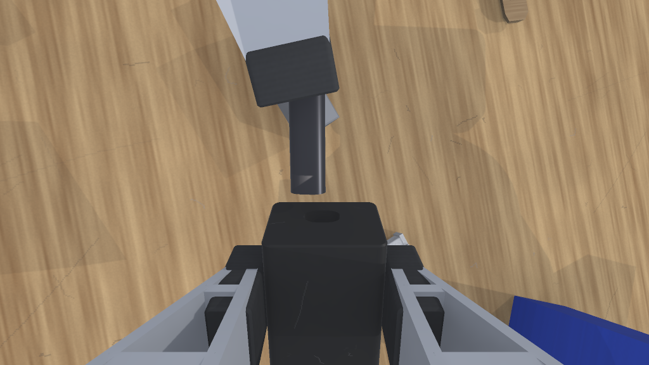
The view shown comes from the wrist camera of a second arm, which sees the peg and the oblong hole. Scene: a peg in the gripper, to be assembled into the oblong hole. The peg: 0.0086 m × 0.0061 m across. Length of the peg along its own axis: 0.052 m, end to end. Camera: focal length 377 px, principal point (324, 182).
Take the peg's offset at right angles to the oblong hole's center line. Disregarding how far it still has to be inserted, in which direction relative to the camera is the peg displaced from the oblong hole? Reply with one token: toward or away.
away
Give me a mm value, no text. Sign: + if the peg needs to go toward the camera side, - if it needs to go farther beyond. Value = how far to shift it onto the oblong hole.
4.3
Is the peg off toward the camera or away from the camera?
away from the camera
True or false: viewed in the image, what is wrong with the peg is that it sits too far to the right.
False
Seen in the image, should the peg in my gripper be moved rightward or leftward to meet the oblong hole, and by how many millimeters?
Rightward, 3.3 mm
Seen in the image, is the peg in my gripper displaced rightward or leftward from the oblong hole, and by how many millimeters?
Leftward, 3.3 mm
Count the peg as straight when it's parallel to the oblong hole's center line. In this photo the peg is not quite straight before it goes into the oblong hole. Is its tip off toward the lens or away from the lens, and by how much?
Toward the lens, 10°
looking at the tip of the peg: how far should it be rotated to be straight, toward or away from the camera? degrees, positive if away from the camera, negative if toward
+10°
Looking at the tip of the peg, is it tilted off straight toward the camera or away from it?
Toward
